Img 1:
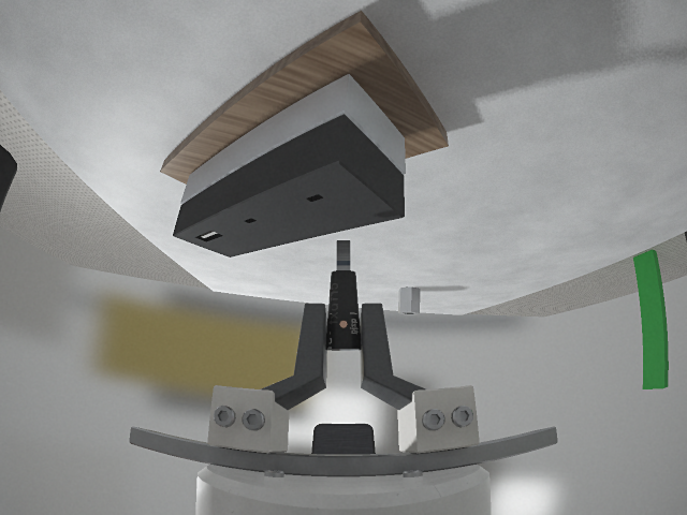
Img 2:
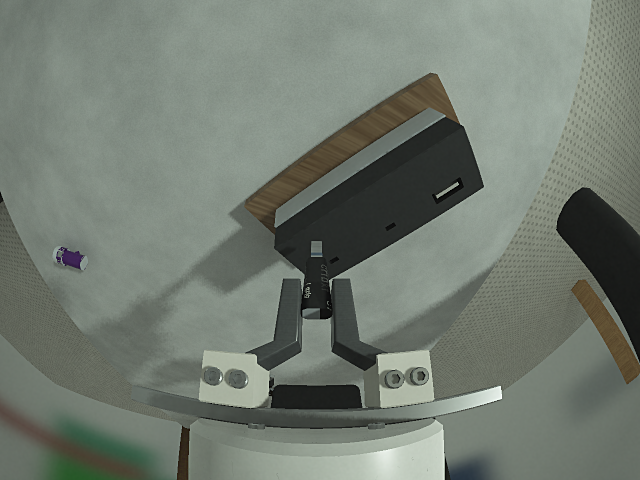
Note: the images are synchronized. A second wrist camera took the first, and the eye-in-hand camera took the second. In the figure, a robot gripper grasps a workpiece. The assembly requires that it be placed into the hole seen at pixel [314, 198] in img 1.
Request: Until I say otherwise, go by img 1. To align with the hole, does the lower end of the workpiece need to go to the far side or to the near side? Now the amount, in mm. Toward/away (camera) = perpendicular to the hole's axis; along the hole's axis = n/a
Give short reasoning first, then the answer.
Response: Img 1: tip at (343, 241), hole at (314, 198)
Img 2: tip at (316, 242), hole at (333, 260)
Let g be the gap along the axis, d the offset away from img 1's camera, and s the offset to the right in img 1
s ≈ 11.1 mm
In img 1 it looks 14.1 mm out along the axis: 0.88 g + 0.48 d - 0.03 s = 14.1
In img 2 it looks -9.3 mm out along the axis: 0.69 g - 0.7 d - 0.18 s = -9.3
Solving: g = 7.0 mm, d = 17.3 mm
Answer: 17.3 mm to the near side
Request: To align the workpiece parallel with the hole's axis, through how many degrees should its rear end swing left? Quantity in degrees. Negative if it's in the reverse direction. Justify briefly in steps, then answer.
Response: Tip at (343, 241)
30 mm back along its center line: (343, 325)
If it were straight, that would be at (336, 325)
The difference has a component of 6.4 px right
At about 3.01 px/mm, that's 6.4 / 3.01 = 2.1 mm
Its rear end leans asin(2.1 / 30) = 4° that way, so its tip points left
Answer: 4
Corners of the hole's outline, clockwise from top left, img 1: (305, 198), (318, 194), (324, 197), (311, 202)
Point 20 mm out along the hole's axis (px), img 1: (307, 258)
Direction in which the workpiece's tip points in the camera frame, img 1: [0.00, -0.94, 0.35]
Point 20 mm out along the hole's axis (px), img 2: (339, 289)
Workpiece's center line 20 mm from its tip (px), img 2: (316, 276)
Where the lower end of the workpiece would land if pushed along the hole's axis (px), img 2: (315, 233)
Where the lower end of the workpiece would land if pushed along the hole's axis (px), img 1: (344, 224)
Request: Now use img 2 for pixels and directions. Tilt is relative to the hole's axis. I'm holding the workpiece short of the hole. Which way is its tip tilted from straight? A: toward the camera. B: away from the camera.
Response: A
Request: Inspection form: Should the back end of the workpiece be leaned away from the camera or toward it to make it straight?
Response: The back end should be leaned 2° toward the camera.
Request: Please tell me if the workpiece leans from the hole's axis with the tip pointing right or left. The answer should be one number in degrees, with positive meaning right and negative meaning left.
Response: 5
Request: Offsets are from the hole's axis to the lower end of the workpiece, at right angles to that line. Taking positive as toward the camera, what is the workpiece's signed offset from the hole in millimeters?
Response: +19.4 mm
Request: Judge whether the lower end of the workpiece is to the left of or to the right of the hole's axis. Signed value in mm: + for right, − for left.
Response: -7.0
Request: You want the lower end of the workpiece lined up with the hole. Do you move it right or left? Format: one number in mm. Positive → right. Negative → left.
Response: 7.0
